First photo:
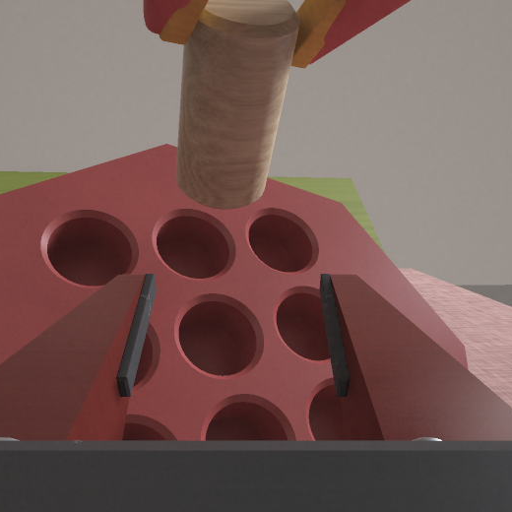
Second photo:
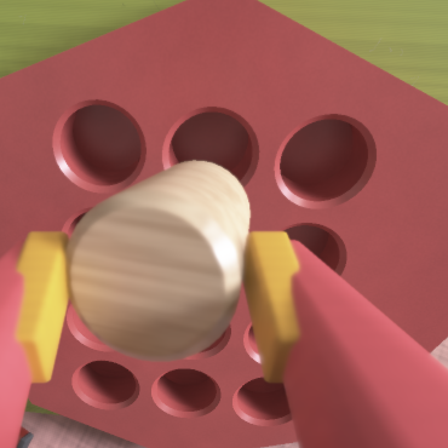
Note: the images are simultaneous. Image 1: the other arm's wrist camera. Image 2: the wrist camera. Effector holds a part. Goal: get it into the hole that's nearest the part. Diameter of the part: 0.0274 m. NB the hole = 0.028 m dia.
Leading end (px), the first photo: (220, 184)
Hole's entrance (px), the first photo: (195, 243)
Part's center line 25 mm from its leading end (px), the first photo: (230, 112)
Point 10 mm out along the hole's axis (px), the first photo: (202, 227)
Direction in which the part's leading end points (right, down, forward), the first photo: [-0.16, 0.67, 0.73]
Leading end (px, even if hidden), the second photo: (196, 213)
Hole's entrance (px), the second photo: (210, 156)
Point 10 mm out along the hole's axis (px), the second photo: (210, 166)
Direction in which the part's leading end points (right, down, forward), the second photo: [0.22, -0.28, 0.93]
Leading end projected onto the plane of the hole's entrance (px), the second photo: (198, 166)
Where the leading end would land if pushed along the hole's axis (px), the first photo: (188, 251)

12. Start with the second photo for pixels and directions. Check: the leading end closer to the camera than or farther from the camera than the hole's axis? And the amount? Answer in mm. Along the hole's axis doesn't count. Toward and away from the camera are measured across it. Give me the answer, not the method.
3.2 mm farther

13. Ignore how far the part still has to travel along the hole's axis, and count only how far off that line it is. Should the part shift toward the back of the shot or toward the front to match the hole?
Toward the front

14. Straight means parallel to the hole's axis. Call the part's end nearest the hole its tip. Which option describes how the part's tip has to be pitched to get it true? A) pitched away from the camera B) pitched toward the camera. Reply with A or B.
B

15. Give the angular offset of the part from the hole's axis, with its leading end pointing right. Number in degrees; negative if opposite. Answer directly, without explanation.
+7

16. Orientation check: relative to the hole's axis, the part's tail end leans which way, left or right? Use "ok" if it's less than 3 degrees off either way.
Left

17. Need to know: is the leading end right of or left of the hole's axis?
Left

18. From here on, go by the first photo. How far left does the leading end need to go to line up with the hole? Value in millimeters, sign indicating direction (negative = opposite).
-1.0
